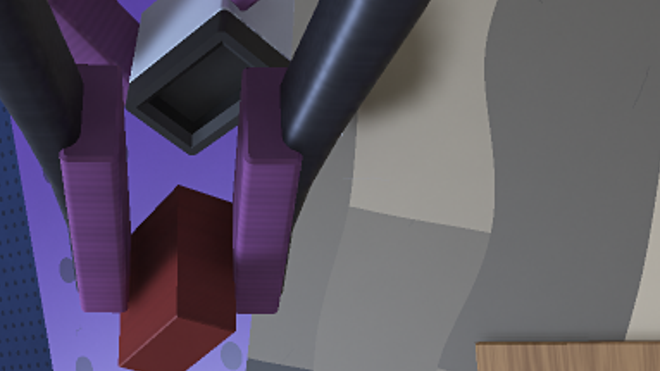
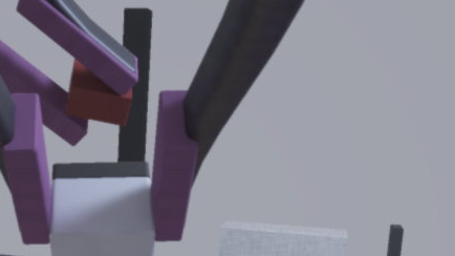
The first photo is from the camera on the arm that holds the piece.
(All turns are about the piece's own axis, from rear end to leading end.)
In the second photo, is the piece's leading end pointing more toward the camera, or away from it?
toward

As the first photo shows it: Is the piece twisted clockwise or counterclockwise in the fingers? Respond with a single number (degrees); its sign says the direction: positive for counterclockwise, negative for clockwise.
-29

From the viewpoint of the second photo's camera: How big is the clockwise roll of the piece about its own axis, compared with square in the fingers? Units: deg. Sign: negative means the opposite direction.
-29

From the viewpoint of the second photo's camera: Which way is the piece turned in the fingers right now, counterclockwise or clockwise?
counterclockwise
